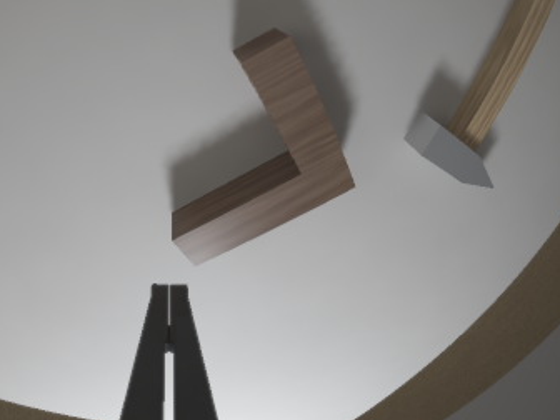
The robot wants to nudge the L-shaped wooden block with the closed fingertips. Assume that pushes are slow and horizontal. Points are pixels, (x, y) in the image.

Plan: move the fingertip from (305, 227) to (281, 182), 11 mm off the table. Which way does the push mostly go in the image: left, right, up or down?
up

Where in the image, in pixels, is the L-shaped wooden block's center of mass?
(271, 164)

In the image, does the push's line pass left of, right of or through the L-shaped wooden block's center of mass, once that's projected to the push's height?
Through it

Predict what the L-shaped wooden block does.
It slides along with almost no turn.
